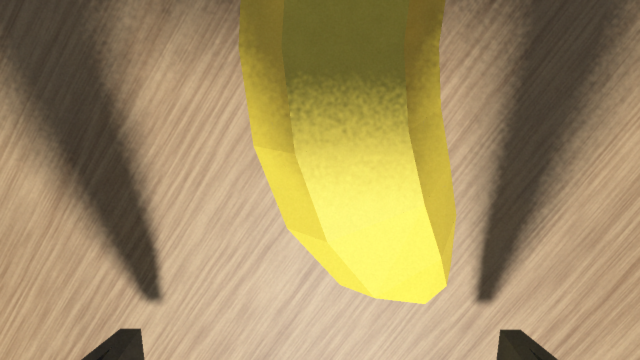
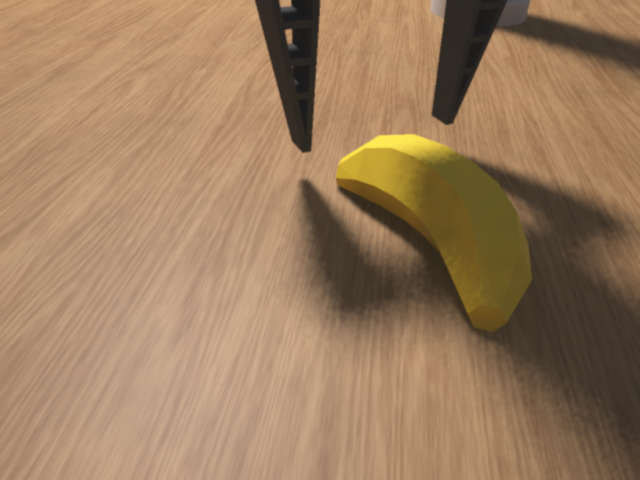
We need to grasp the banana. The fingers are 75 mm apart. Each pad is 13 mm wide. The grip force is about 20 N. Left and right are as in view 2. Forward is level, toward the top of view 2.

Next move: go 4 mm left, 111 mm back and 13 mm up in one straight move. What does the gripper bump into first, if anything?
The banana
